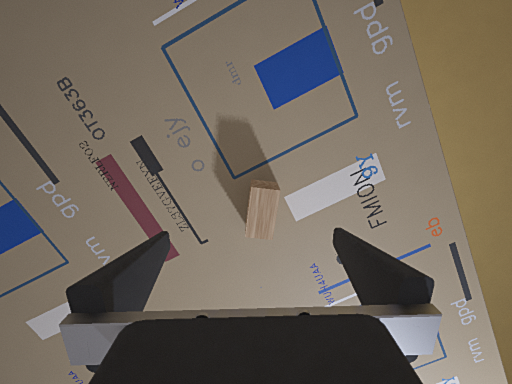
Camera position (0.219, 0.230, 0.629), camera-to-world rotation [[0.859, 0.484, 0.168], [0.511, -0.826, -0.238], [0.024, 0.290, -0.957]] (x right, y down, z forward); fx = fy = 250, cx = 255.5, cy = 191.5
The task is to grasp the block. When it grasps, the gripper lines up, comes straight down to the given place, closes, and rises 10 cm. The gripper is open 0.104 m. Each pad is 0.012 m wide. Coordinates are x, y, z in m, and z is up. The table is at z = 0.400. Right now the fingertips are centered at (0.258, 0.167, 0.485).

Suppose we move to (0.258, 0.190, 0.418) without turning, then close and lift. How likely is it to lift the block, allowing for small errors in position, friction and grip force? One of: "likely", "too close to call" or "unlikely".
too close to call

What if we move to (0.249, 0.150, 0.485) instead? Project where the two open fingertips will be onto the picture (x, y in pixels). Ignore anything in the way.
(146, 253) and (307, 249)

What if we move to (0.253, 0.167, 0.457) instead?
(175, 219) and (316, 216)
